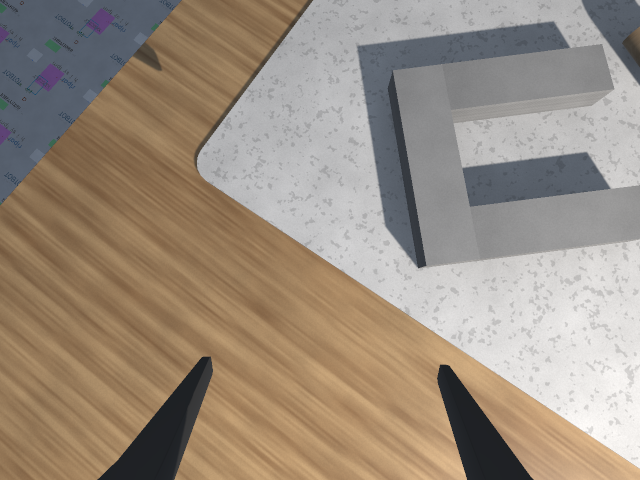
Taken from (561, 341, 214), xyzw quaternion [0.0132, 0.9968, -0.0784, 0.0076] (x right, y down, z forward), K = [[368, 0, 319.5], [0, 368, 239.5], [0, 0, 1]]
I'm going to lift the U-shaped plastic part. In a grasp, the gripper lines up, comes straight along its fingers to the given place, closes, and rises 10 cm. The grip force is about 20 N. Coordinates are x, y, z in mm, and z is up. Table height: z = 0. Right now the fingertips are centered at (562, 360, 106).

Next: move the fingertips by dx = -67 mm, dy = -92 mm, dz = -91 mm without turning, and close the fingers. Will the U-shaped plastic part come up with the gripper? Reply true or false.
true

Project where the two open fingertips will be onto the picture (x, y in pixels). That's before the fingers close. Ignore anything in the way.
(383, 163) and (497, 165)

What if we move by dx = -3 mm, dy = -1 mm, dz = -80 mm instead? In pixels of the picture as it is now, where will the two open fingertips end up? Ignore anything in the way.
(268, 333) and (396, 337)

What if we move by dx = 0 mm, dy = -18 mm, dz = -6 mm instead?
(218, 300) and (428, 307)
